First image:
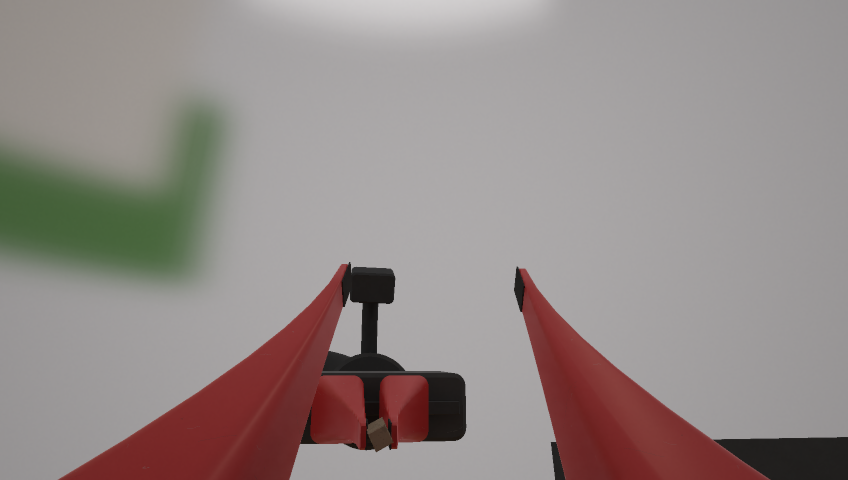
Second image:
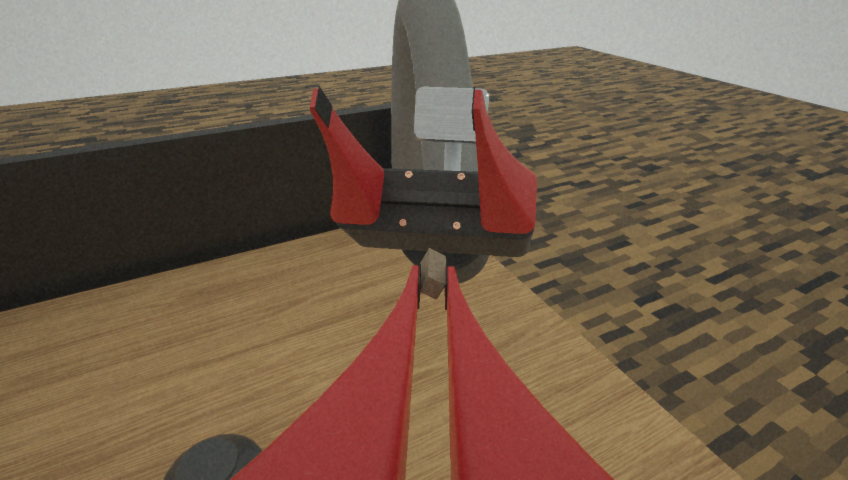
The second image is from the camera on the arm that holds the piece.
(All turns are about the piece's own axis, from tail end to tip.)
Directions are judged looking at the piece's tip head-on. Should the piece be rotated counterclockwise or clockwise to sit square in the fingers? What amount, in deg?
Clockwise, 27°

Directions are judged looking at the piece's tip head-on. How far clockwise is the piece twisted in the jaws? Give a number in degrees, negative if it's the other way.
-27

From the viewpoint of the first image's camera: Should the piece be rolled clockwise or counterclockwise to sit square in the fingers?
Clockwise

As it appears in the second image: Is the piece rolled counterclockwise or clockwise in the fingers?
Clockwise
